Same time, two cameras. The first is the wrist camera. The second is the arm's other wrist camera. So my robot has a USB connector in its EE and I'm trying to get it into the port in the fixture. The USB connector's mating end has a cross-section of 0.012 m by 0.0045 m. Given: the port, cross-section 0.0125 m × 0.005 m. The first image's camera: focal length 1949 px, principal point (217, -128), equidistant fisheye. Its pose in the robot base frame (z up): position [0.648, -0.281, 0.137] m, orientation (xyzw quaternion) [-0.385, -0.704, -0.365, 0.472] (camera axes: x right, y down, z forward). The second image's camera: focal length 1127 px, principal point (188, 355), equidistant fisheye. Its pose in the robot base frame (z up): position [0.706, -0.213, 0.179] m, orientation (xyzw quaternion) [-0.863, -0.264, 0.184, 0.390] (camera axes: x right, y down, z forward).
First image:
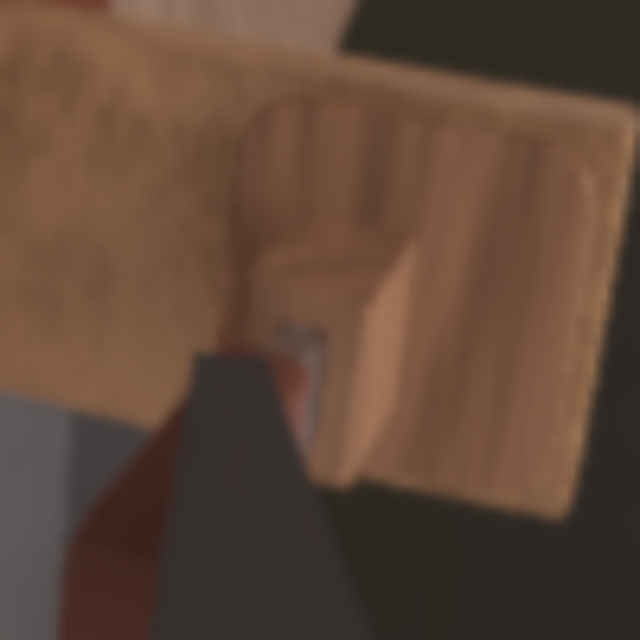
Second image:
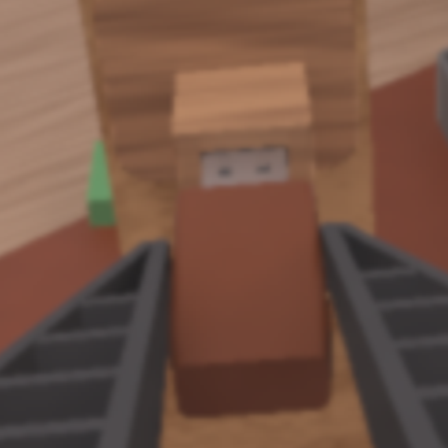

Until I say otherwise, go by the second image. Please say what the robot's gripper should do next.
It's lined up and straight, so push it straight in.
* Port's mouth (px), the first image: (295, 386)
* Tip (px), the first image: (295, 387)
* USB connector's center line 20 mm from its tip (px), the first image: (229, 480)
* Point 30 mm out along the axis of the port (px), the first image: (192, 532)
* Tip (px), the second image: (245, 164)
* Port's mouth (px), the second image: (245, 163)
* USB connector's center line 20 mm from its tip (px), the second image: (247, 242)
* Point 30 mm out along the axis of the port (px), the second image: (248, 286)
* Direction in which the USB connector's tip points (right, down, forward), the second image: [0.02, -0.64, 0.77]
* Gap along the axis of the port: 0.2 mm
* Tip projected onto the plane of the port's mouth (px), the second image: (245, 163)
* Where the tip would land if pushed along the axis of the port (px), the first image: (295, 386)
